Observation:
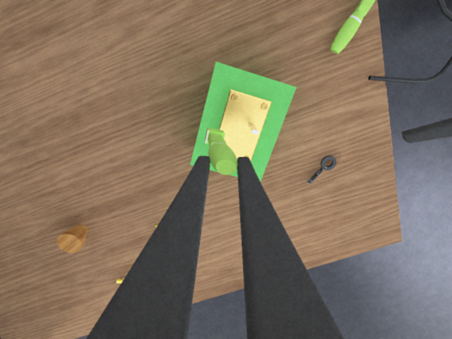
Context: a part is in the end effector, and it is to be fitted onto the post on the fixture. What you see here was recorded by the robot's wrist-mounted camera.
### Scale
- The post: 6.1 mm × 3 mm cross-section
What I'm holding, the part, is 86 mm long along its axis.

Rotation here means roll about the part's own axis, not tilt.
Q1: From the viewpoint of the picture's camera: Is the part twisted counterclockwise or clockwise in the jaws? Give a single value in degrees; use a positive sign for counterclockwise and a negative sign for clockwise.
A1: -11
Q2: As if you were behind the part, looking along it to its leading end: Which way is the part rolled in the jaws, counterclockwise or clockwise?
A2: clockwise
